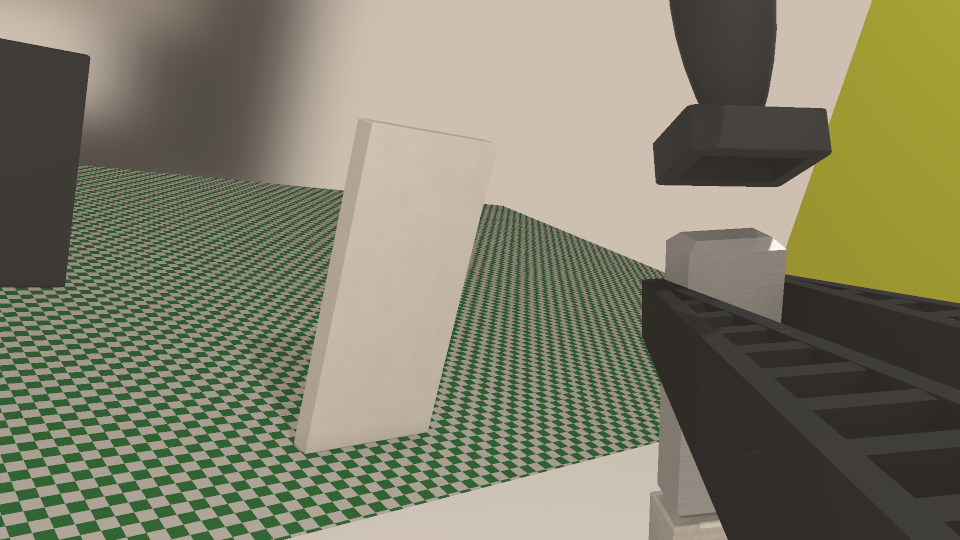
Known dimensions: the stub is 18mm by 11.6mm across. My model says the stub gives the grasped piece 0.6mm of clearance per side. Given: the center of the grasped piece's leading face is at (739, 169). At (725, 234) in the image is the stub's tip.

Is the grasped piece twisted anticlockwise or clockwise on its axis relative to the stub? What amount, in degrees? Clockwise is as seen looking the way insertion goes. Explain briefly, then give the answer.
Across its leading end, its midline runs from (671, 168) to (805, 171)
Matched to the stub, that would run from (671, 168) to (806, 170)
So it's rolled about 1° anticlockwise
So: 1 degree anticlockwise

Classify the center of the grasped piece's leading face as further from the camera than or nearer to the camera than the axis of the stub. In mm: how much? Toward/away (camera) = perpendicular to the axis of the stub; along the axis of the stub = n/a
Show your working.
Leading end at (739, 169), stub at (725, 234)
Gap along the axis ≈ 11.6 mm
Pushed straight on, it lands at (735, 232)
Its miss has a component of 2.4 px further from the camera
Scale that way ≈ 1.24 px/mm
Offset = 2.4 / 1.24 = 1.9 mm
So: 1.9 mm further

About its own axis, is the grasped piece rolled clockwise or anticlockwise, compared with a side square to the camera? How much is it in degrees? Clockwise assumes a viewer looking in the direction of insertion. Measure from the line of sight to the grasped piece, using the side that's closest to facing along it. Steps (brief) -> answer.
Across its leading end, its midline runs from (671, 168) to (805, 171)
Square to the camera, that would run from (667, 179) to (816, 159)
So it's rolled about 27° anticlockwise
So: 27 degrees anticlockwise

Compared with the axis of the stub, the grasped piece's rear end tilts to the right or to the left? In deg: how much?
8 degrees left

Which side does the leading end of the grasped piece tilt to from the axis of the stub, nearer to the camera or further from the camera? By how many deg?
27 degrees nearer

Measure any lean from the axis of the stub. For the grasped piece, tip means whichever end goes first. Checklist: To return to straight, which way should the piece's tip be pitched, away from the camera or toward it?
The tip should be pitched 27° away from the camera.
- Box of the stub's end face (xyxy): [680, 227, 771, 241]
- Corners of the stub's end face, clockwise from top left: (680, 231), (752, 227), (771, 236), (696, 241)
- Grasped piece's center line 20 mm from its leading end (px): (729, 68)
